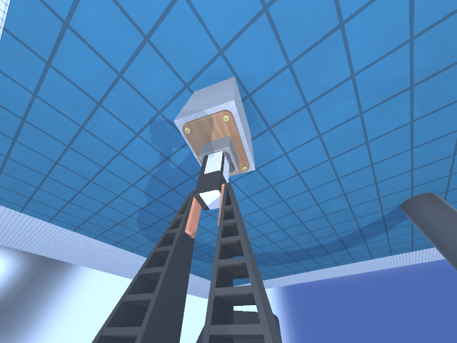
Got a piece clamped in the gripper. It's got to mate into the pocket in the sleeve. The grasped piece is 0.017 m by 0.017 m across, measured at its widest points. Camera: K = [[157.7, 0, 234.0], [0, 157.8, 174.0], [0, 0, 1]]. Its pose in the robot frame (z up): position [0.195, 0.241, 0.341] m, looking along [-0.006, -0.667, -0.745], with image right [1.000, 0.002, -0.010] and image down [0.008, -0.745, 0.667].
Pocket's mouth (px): (219, 164)
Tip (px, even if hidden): (217, 161)
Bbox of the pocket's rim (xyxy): [201, 150, 236, 176]
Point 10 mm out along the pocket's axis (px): (218, 172)
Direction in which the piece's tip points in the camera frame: [0.01, -0.66, 0.75]
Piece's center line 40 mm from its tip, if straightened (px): (211, 197)

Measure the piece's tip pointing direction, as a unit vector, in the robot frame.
[0.00, 0.00, -1.00]

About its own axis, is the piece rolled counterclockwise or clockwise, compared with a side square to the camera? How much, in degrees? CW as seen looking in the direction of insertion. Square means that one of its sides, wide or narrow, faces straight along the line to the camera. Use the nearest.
Counterclockwise, 29°

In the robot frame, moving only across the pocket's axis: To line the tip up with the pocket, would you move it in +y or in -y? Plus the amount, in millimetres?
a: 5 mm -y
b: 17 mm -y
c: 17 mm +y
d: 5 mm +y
a

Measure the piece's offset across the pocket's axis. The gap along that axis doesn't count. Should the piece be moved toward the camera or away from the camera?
away from the camera

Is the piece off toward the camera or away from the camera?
toward the camera

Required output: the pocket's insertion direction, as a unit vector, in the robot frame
[0.00, 0.00, -1.00]

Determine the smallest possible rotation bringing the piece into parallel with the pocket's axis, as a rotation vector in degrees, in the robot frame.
[0, 0, 0]
